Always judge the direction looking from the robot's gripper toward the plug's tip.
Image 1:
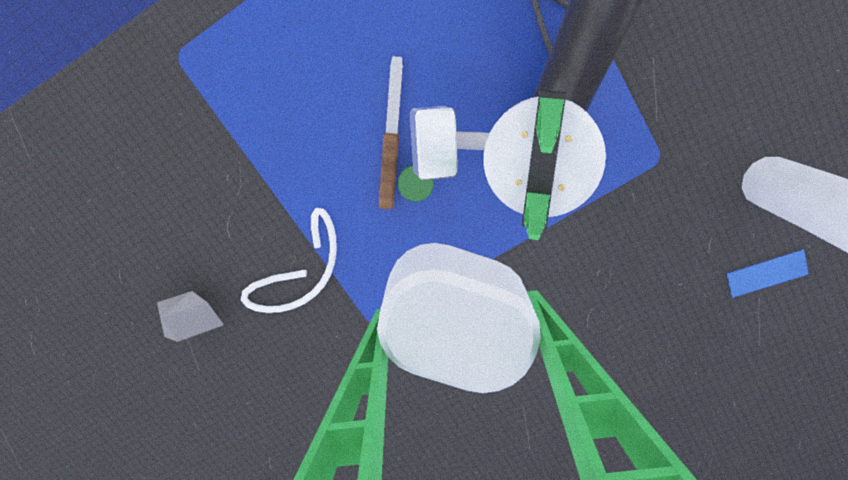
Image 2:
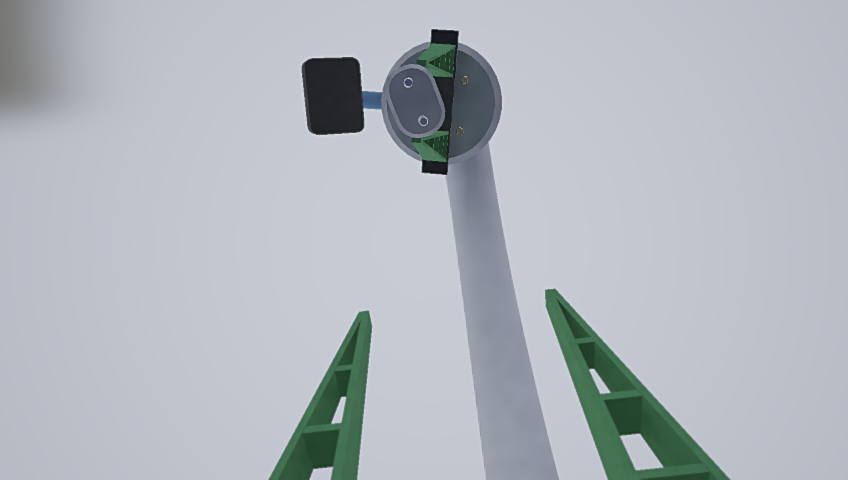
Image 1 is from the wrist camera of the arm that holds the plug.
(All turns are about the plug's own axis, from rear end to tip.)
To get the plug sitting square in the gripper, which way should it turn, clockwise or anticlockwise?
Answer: anticlockwise
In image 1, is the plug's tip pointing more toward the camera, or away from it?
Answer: away
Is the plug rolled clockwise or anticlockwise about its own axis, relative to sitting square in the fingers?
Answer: clockwise
